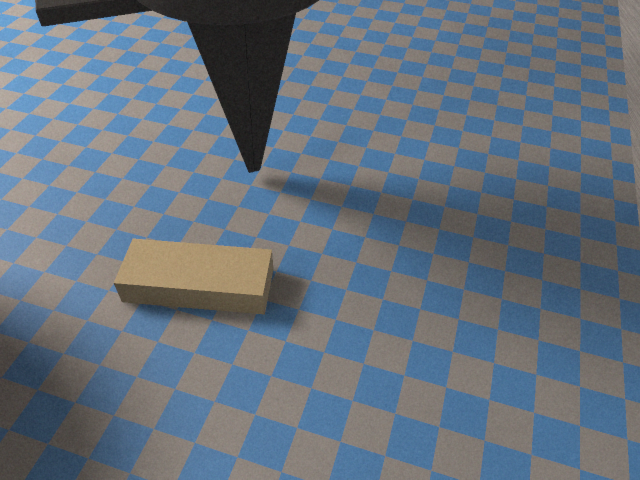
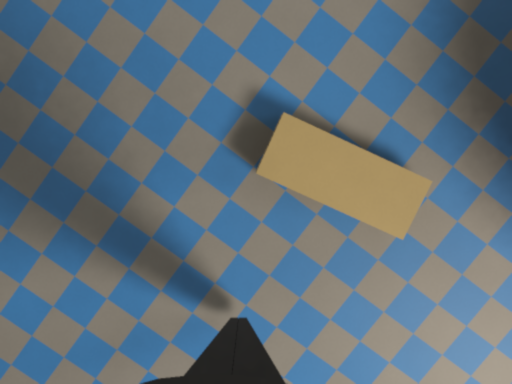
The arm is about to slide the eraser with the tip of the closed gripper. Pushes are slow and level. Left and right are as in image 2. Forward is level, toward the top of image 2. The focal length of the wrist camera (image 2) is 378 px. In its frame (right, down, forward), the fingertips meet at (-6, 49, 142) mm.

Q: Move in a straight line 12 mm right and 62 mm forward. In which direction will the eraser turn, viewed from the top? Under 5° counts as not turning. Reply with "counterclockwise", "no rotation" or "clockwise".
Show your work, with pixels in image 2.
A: The push goes from (238, 322) to (270, 156).
In image 2, it goes mostly up.
The center of mass is at (340, 176).
The push's line passes left of the center of mass.
Pushing up, left of the center of mass, turns it clockwise.
Answer: clockwise
